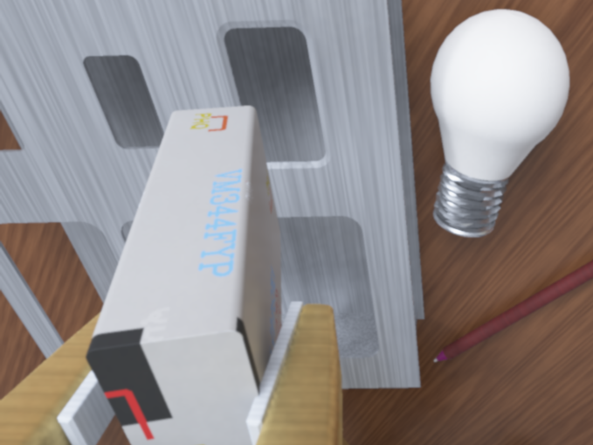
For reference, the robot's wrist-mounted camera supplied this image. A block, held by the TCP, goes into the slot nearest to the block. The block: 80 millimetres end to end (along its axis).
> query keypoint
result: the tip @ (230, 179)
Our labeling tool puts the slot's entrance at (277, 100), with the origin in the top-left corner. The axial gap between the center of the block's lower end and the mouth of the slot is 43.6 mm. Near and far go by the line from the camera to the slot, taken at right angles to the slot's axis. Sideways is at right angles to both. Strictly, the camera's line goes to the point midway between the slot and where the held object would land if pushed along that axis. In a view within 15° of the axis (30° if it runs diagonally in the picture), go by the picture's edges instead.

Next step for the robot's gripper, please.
Swing the block's tail end 10 deg left and 9 deg away from the camera, pivoting on its tip. Roll it 2 deg counterclockwise, as seen from its tail end. Shift the block 4.3 mm towards the camera. Then push it straight in.
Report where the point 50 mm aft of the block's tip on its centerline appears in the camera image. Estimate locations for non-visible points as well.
(215, 303)
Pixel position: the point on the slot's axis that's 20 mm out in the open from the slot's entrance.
(260, 127)
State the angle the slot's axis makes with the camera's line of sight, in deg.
26 deg
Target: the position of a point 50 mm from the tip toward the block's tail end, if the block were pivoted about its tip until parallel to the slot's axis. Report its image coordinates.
(150, 309)
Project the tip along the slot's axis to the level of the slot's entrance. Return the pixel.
(272, 112)
